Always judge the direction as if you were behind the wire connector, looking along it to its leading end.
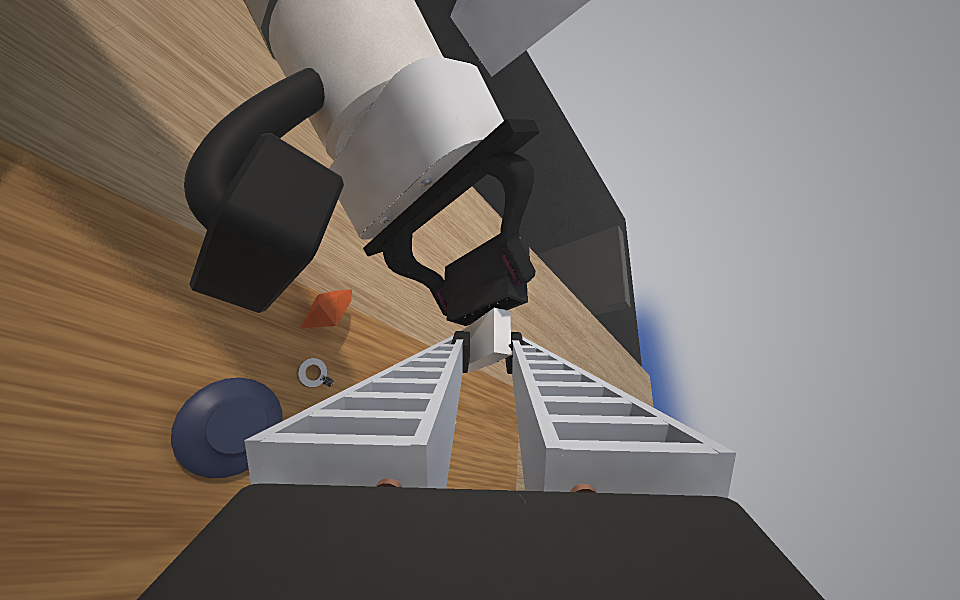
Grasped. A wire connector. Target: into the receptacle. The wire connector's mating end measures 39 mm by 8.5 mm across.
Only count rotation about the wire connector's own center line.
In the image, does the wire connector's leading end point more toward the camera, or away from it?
away
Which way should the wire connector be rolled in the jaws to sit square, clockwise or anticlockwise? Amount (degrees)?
27° anticlockwise
